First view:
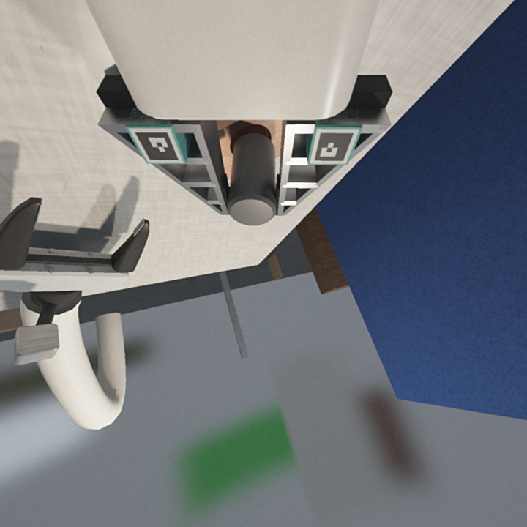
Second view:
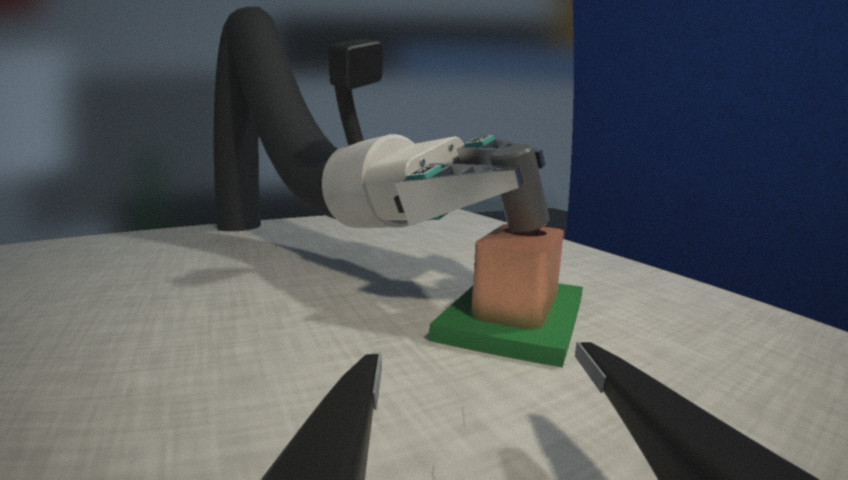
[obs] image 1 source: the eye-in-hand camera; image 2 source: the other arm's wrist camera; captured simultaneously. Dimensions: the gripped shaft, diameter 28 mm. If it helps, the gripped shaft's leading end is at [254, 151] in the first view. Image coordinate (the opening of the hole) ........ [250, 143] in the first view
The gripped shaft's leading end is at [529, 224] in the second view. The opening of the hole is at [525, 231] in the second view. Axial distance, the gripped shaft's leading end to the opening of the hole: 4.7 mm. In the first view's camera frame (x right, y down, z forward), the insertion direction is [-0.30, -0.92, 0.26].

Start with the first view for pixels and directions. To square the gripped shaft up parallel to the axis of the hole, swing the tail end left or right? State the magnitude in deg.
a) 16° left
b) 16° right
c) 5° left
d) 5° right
b

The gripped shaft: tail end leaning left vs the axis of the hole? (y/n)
yes

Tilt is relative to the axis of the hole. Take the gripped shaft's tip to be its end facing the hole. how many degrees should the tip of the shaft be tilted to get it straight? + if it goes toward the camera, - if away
+13°

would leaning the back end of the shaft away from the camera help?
yes

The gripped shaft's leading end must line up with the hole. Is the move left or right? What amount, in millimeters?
left, 0.6 mm

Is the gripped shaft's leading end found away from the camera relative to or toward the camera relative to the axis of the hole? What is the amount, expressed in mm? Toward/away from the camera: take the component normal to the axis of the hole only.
away, 2.2 mm

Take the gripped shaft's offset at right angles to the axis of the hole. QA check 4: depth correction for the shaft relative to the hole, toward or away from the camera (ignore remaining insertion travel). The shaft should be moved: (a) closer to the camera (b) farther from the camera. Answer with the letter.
a

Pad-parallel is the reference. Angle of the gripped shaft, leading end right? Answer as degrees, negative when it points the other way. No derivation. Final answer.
0

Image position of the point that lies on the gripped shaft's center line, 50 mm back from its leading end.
[251, 211]

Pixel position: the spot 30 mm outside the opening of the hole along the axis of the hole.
[264, 180]

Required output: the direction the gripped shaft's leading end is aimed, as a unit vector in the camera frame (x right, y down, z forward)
[0.02, -0.91, 0.42]

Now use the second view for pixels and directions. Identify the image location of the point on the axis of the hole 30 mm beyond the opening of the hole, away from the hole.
[528, 186]

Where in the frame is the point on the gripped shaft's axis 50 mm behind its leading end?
[511, 152]

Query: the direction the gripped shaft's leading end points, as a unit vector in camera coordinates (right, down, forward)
[0.30, 0.89, 0.35]

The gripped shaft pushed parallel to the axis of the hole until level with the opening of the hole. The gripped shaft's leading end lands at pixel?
[528, 231]

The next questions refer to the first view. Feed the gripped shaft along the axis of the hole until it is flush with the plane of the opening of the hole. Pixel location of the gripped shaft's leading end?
[252, 145]

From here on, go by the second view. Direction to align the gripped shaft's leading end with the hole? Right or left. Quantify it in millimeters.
left, 2.3 mm

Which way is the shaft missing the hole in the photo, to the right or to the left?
It's missing it to the right.
